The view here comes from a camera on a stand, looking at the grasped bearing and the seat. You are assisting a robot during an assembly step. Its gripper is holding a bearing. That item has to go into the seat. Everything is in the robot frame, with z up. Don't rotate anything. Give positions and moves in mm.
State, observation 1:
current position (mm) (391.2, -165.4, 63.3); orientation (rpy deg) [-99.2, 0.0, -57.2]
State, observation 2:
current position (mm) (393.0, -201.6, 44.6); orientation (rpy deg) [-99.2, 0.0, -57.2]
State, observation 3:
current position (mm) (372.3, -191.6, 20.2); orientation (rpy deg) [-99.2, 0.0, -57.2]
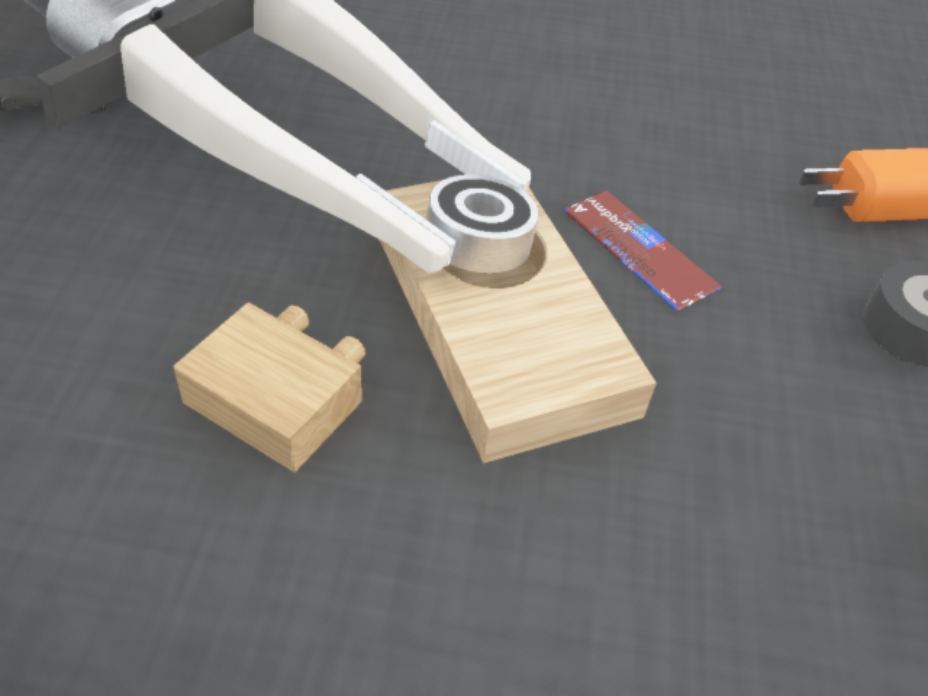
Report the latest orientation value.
[-99.2, 0.0, -57.2]
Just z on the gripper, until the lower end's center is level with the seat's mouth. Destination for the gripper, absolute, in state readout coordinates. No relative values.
(372.3, -191.6, 16.7)
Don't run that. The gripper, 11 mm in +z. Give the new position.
(372.3, -191.6, 31.2)
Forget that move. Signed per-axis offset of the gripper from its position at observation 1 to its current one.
(-18.9, -26.2, -43.1)
